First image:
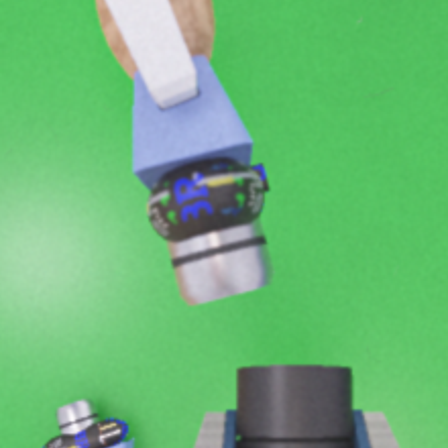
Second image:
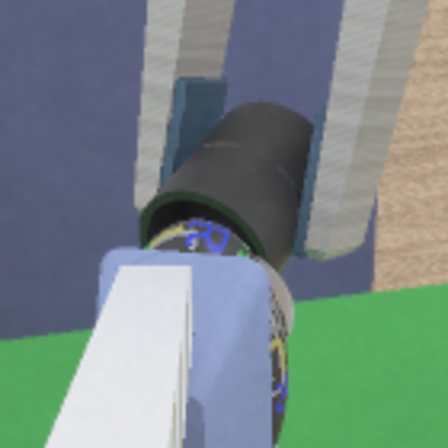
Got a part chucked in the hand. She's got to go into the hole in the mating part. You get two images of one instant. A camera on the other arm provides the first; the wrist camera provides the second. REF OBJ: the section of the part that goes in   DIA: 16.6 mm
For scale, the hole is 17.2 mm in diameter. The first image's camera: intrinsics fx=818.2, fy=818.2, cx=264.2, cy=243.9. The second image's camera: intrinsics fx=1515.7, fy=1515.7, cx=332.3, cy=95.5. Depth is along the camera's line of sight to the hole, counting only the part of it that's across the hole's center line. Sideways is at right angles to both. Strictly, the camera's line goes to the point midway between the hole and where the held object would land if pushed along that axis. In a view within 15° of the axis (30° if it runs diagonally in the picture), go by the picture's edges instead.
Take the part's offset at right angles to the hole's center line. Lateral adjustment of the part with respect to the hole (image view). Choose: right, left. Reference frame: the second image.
Left
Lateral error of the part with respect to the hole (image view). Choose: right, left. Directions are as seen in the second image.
Right
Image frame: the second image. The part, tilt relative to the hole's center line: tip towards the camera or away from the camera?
away
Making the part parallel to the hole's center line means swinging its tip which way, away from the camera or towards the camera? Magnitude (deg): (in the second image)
16.9° towards
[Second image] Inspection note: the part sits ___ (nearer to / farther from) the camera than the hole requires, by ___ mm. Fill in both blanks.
Nearer to, 9.8 mm
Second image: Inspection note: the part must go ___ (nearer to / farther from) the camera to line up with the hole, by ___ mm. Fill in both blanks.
Farther from, 9.8 mm
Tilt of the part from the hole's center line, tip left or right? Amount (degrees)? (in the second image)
6.7° left
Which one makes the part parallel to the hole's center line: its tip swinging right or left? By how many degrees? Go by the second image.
6.7° right
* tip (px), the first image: (230, 294)
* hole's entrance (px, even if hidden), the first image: (294, 368)
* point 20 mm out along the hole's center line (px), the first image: (293, 255)
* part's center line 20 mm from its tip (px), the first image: (200, 181)
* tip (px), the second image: (231, 299)
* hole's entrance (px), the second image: (203, 252)
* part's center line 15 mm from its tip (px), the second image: (203, 364)
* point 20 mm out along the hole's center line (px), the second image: (128, 346)
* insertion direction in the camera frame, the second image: [0.40, -0.51, 0.76]
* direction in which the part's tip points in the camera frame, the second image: [0.16, -0.38, 0.91]
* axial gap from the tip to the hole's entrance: 12.1 mm
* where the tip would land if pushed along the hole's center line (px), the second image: (273, 243)
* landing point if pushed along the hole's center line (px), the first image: (229, 366)
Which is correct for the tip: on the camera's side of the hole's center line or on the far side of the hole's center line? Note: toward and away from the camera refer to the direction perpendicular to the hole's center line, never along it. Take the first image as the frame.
camera's side
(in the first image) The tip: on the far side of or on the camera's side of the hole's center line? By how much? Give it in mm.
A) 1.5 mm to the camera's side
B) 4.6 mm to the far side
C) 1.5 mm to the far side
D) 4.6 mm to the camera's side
D
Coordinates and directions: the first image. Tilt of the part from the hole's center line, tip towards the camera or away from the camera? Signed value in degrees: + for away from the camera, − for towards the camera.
10.7
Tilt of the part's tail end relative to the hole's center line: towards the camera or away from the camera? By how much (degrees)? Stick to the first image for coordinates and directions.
10.7° towards
